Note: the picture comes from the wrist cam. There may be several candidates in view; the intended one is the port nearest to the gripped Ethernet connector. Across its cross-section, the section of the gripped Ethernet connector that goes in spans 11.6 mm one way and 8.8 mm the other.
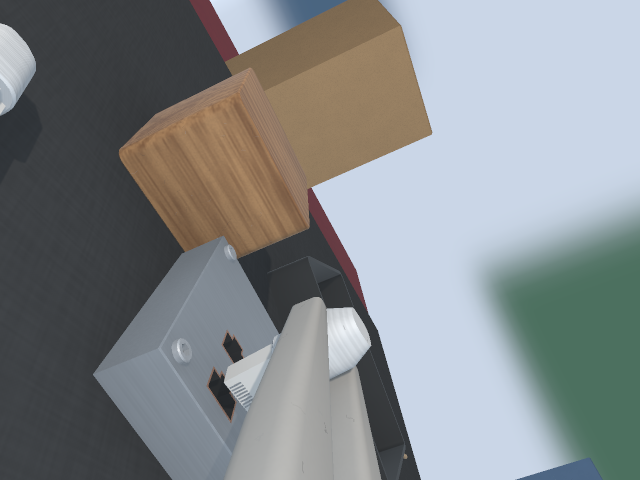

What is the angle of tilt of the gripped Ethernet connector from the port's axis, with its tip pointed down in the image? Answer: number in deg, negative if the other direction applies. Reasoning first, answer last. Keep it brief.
Tip at [237, 390]
30 mm back along its center line: [335, 339]
If it were straight, that would be at [341, 351]
The difference has a component of 13.3 px up in the image
At about 4.02 px/mm, that's 13.3 / 4.02 = 3.3 mm
Its tail end leans asin(3.3 / 30) = 6° that way, so its tip points down in the image
Answer: 6

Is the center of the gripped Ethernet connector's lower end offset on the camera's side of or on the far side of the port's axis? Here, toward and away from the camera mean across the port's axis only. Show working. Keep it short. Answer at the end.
Tip at [237, 390], port at [222, 394]
Gap along the axis ≈ 3.8 mm
Pushed straight in, it lands at [224, 395]
Its miss has a component of 2.3 px away from the camera
Scale that way ≈ 1.74 px/mm
Offset = 2.3 / 1.74 = 1.3 mm
Answer: Far side

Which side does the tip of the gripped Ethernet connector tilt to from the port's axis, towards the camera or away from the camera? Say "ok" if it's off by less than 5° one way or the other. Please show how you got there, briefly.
If it were straight, the gripped Ethernet connector would be seen about 65° from end-on
It's seen about 64° from end-on
Its tail end leans 65 - 64 = 1° towards the camera, so its tip points away from the camera
Answer: ok

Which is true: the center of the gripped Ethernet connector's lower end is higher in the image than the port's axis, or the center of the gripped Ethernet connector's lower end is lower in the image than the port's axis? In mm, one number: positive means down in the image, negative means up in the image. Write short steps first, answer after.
Tip at [237, 390], port at [222, 394]
Gap along the axis ≈ 3.8 mm
Pushed straight in, it lands at [224, 395]
Its miss has a component of 1.5 px down in the image
Scale that way ≈ 3.89 px/mm
Offset = 1.5 / 3.89 = 0.4 mm
Answer: 0.4

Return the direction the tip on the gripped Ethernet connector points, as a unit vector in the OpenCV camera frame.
[-0.86, 0.48, 0.16]

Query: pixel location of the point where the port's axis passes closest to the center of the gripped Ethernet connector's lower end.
[235, 389]
